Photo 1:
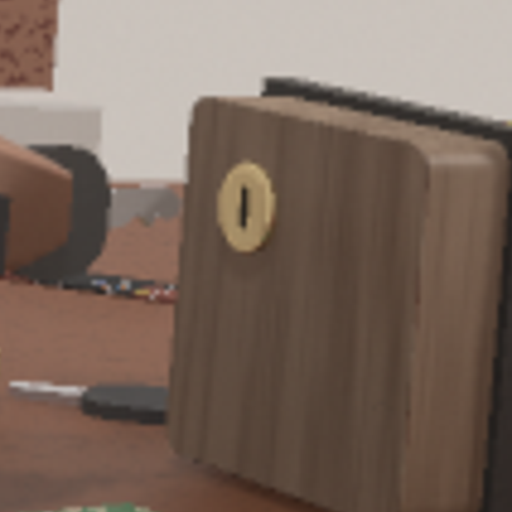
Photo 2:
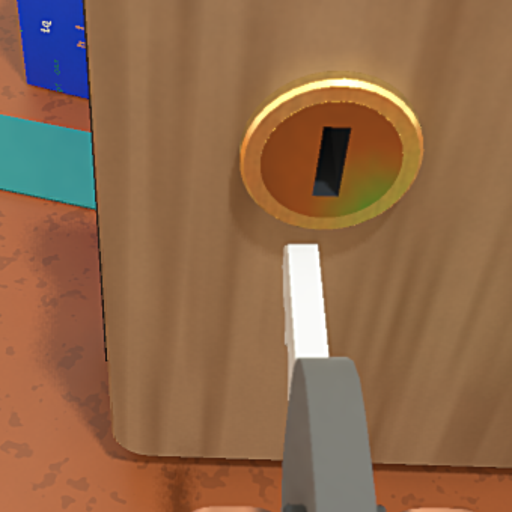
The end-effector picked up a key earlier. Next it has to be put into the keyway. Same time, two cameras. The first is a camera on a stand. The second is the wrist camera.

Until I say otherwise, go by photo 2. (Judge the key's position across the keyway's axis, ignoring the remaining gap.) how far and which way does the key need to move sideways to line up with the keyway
4 mm right
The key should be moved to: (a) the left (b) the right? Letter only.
b
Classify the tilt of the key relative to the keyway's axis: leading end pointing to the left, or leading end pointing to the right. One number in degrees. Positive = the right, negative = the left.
0
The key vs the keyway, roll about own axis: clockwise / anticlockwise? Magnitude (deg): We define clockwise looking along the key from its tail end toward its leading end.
2° anticlockwise
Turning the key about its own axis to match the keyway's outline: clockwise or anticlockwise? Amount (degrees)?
2° clockwise
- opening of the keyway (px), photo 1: [244, 207]
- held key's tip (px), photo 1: [178, 207]
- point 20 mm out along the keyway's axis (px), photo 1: [163, 209]
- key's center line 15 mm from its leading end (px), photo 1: [117, 209]
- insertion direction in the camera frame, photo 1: [0.77, 0.02, 0.64]
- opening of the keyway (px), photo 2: [331, 162]
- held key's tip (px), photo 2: [297, 256]
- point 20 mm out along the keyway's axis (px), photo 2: [346, 306]
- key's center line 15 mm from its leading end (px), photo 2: [307, 383]
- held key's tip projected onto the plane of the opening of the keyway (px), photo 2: [290, 162]
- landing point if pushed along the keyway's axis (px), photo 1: [232, 205]
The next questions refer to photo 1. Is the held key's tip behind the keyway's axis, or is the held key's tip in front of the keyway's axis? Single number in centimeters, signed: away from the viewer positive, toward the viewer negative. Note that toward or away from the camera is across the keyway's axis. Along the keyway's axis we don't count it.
0.4
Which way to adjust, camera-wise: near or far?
Near.
